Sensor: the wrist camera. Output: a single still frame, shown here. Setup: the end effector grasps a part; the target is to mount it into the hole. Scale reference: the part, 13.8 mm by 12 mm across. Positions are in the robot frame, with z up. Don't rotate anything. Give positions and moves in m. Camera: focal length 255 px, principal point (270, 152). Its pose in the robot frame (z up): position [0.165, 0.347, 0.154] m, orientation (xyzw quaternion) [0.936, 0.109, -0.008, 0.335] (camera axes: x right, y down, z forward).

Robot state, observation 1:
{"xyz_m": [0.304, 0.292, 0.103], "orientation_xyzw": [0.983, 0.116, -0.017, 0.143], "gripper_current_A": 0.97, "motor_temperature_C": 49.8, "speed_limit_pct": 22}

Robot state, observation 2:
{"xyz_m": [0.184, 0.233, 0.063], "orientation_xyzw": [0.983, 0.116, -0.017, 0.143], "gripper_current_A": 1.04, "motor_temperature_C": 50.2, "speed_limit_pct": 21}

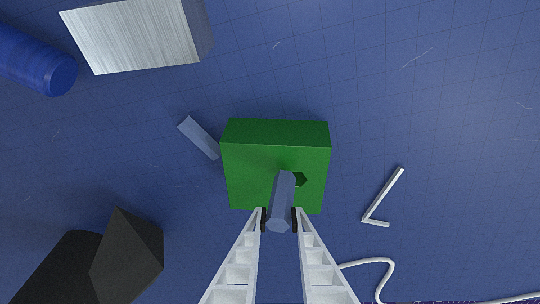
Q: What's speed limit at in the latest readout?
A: 21%

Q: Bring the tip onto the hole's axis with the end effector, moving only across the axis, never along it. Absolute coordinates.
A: [0.192, 0.227, 0.063]

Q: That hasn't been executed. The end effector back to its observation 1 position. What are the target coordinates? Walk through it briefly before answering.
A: Now at [0.184, 0.233, 0.063]
Move by [0.120, 0.059, 0.040]
x: 0.184 + 0.120 = 0.304
y: 0.233 + 0.059 = 0.292
z: 0.063 + 0.040 = 0.103
Final answer: [0.304, 0.292, 0.103]

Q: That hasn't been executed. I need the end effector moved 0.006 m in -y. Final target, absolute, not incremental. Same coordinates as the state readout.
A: [0.184, 0.227, 0.063]
